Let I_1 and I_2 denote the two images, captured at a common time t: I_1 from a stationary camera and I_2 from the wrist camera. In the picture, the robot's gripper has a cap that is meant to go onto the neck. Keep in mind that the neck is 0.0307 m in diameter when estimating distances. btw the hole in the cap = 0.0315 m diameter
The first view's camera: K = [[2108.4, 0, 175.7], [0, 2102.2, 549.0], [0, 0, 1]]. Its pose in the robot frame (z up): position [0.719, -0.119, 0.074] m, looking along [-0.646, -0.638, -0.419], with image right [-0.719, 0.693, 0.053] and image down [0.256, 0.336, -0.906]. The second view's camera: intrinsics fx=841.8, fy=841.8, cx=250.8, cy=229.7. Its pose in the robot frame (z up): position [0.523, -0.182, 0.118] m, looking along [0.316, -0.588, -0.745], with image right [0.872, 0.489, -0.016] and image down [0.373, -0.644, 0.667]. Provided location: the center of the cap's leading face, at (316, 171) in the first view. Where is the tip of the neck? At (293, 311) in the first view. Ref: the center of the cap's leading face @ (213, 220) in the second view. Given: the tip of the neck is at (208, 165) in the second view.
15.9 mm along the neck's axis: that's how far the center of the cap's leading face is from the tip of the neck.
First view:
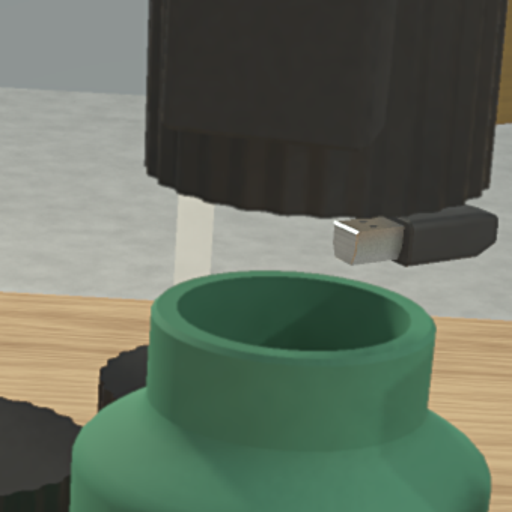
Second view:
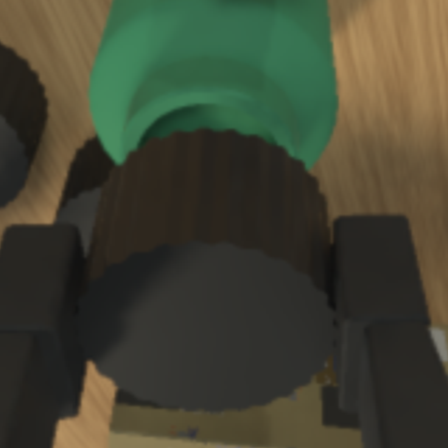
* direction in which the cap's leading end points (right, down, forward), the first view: [-0.03, 0.91, 0.42]
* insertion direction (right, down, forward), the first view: [-0.05, 0.91, 0.42]
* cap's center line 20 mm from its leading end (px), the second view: (207, 318)
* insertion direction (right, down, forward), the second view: [0.02, -0.67, 0.74]
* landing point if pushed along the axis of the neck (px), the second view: (218, 158)
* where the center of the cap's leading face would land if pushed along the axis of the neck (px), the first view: (304, 318)

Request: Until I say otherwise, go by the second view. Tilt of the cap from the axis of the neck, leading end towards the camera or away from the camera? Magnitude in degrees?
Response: towards, 1 degree

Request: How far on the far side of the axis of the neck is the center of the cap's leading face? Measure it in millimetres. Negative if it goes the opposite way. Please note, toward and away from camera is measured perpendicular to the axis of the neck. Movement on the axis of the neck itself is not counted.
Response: -1.7

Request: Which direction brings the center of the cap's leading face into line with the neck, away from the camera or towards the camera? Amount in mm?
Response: away, 1.7 mm
